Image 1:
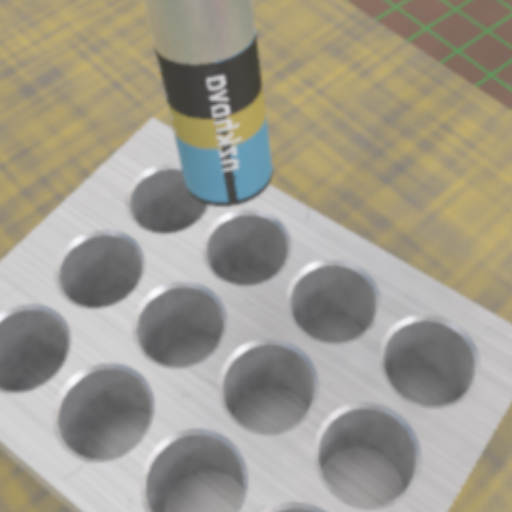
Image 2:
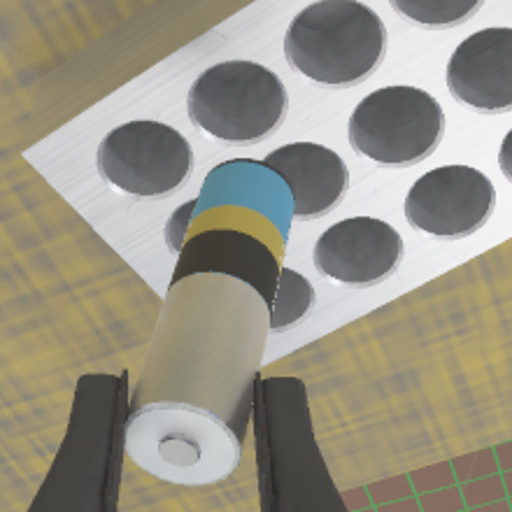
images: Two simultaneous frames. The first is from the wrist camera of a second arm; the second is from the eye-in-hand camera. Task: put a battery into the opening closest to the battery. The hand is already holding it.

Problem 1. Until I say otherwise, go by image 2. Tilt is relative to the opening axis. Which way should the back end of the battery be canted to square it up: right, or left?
It should be canted right.
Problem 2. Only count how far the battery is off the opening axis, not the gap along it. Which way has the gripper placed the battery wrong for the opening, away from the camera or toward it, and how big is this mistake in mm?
Away from the camera, 2.5 mm.
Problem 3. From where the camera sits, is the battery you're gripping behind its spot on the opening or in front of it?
Behind
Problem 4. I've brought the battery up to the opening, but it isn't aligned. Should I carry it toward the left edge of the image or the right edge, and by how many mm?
The left edge, 1.2 mm
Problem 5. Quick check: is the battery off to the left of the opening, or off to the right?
It's off to the right.
